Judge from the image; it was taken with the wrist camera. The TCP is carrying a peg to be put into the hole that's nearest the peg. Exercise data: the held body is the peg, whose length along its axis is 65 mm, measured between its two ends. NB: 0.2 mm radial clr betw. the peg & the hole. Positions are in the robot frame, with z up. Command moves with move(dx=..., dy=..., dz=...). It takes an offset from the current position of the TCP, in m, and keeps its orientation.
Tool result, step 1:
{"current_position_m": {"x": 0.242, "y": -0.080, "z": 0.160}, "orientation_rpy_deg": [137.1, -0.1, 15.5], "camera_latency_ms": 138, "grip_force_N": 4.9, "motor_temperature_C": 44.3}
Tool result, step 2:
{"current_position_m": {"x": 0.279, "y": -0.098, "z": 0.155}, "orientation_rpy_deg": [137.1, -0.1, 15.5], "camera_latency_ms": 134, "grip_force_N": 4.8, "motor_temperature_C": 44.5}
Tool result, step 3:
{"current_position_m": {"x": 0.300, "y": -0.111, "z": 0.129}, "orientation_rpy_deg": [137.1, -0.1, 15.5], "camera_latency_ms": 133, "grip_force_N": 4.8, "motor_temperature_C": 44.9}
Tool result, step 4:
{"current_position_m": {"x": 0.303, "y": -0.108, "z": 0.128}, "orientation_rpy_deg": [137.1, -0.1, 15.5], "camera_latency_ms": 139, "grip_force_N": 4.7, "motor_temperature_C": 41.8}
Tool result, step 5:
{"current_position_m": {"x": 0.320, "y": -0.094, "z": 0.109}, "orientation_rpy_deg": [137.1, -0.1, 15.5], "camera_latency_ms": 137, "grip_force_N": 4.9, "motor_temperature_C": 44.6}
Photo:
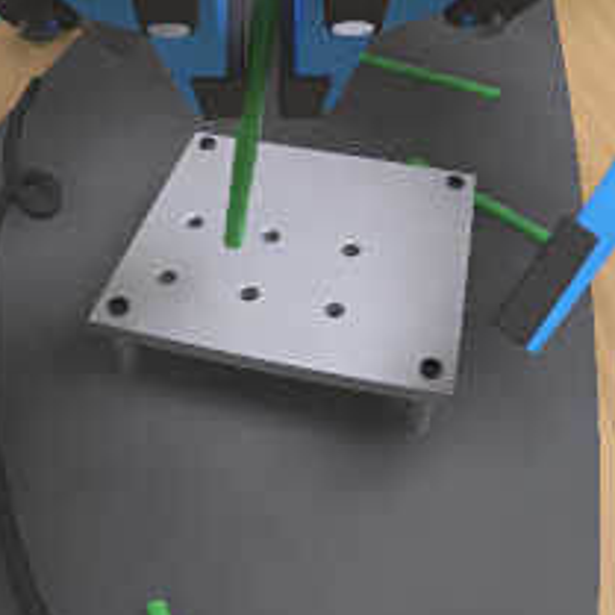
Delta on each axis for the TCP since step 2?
{"x": 0.041, "y": 0.004, "z": -0.046}
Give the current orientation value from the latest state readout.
[137.1, -0.1, 15.5]
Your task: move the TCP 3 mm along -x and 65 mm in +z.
move(dx=-0.003, dy=0.000, dz=0.065)
